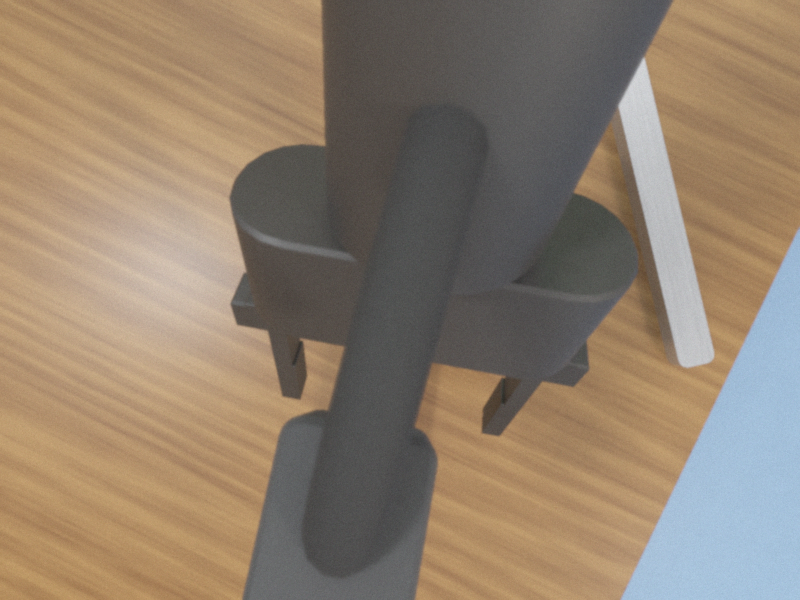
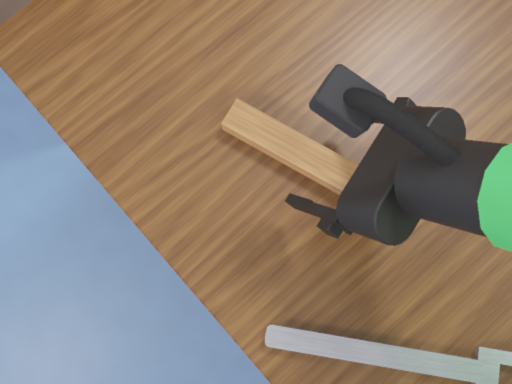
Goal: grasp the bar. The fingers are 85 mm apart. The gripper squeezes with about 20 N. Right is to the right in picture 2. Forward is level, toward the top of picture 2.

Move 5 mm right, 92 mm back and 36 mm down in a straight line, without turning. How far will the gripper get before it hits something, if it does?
About 49 mm
